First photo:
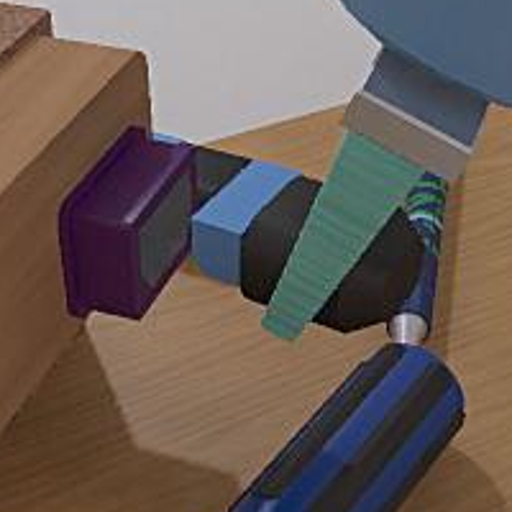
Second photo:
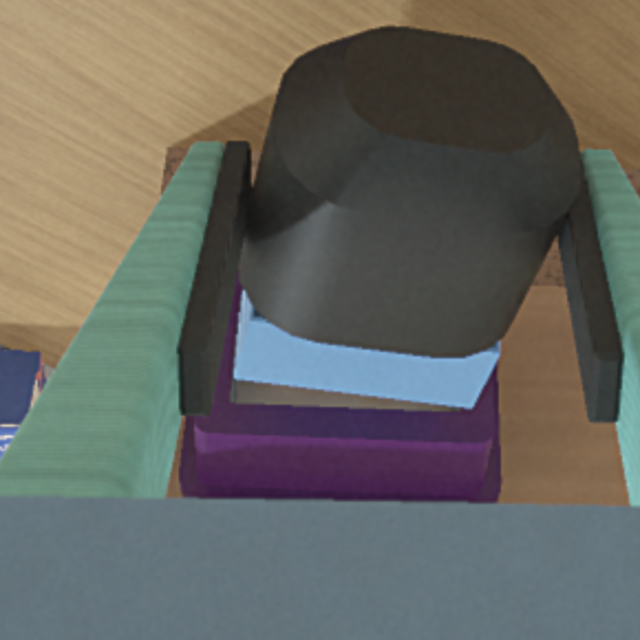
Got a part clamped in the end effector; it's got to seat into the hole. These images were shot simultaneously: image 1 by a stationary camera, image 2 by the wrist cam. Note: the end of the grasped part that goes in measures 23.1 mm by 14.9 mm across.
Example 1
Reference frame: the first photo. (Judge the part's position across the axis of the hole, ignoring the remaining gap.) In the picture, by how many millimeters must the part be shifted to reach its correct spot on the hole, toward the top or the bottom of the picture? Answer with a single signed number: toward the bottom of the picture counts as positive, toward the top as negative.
+4 mm
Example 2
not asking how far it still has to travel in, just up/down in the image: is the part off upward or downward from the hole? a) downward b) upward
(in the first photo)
b
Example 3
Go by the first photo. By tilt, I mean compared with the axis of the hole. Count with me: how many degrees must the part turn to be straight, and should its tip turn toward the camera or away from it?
7.0 degrees, toward the camera.
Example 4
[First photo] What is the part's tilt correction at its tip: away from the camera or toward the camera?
The tip needs 7.0° toward the camera.
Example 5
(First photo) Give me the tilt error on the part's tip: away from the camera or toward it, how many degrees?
Away from the camera, 7.0°
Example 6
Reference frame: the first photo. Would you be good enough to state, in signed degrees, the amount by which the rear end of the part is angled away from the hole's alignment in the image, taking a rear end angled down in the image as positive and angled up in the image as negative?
+6.2°
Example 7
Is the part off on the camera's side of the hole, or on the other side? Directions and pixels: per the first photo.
the camera's side
